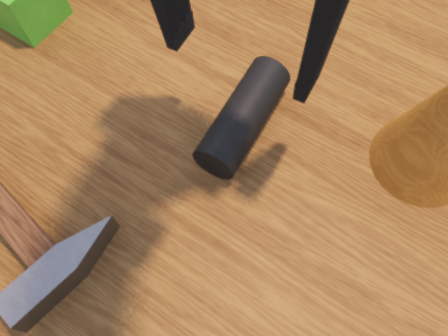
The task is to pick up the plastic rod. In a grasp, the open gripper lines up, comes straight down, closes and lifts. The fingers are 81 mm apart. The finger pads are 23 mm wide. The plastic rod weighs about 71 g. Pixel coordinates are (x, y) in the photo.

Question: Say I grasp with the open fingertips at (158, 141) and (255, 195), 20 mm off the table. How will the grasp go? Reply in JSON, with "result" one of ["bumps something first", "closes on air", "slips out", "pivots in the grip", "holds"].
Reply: {"result": "holds"}
